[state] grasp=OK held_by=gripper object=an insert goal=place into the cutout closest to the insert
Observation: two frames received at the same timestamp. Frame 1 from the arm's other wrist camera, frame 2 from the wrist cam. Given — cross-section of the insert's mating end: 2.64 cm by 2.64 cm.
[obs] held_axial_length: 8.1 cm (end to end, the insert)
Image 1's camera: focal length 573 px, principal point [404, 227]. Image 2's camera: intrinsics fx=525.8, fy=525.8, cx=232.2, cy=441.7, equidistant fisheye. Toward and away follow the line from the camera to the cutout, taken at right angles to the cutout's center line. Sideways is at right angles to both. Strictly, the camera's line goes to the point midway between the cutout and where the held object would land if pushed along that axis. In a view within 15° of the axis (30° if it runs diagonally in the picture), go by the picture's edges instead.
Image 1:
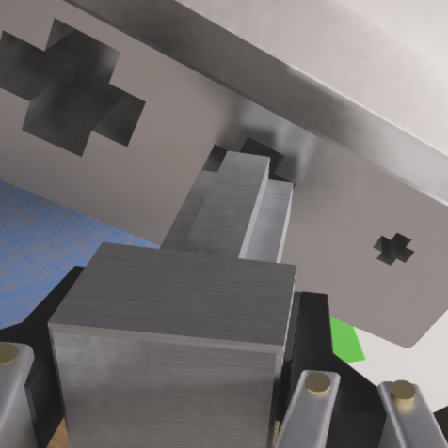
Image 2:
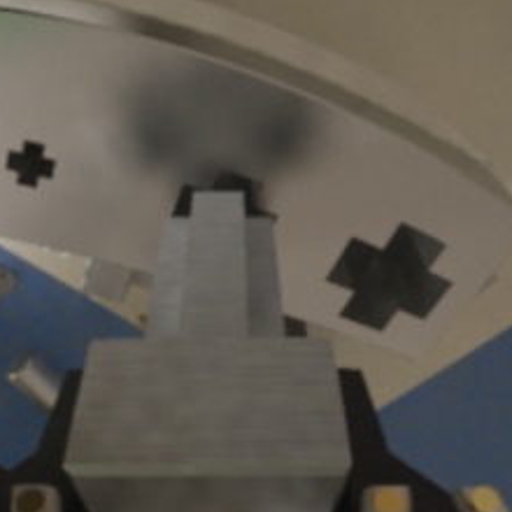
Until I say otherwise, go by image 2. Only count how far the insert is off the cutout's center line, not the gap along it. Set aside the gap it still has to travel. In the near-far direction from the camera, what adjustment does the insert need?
Move it nearer the camera.
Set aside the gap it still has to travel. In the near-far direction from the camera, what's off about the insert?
It's too far from the camera.
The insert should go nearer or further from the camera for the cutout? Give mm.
Nearer, 1 mm.
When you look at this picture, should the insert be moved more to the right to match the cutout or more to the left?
right
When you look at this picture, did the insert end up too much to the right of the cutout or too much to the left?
left
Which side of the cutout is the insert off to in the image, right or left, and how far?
Left, 1 mm
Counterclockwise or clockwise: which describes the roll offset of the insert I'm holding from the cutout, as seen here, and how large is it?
Counterclockwise, 22°.
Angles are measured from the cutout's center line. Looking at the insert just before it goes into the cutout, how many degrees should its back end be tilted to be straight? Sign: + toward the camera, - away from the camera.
+3°
